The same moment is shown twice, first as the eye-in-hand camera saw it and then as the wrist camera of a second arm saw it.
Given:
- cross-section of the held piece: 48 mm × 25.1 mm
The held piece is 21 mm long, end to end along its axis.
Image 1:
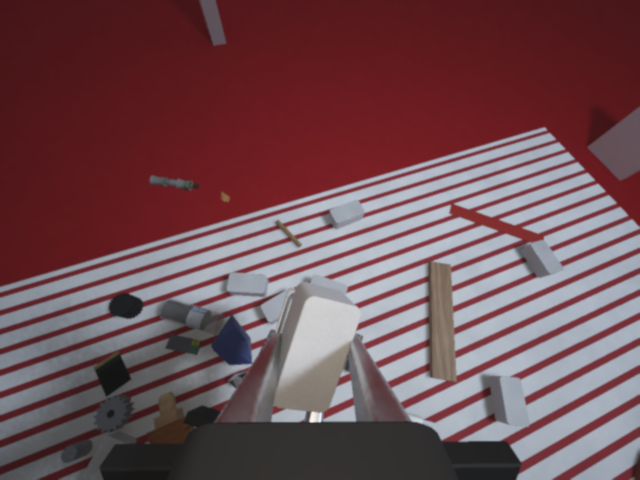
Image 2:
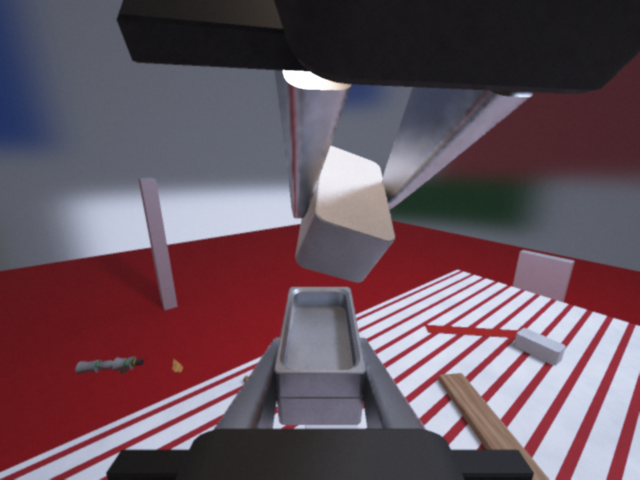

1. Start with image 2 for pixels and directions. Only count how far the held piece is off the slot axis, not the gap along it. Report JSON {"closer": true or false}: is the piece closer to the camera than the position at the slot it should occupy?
{"closer": false}
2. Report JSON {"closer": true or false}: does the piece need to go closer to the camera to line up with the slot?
{"closer": true}
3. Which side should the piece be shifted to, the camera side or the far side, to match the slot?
The camera side, 4.5 mm.
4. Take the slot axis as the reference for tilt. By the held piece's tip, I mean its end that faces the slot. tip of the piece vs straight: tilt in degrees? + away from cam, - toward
+22°
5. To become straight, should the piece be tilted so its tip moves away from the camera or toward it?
It should be tilted so its tip moves toward the camera.
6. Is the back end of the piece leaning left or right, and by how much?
Right, 20°
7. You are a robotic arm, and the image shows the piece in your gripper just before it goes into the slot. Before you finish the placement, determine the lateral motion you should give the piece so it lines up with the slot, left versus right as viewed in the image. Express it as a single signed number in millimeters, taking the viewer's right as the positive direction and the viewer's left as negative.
-4.5 mm
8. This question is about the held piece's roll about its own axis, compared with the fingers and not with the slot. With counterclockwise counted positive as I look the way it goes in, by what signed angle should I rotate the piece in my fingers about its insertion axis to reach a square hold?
18°
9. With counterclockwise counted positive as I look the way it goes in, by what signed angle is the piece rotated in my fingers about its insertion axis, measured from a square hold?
-18°
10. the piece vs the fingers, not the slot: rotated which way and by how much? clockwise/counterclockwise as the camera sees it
clockwise, 18°
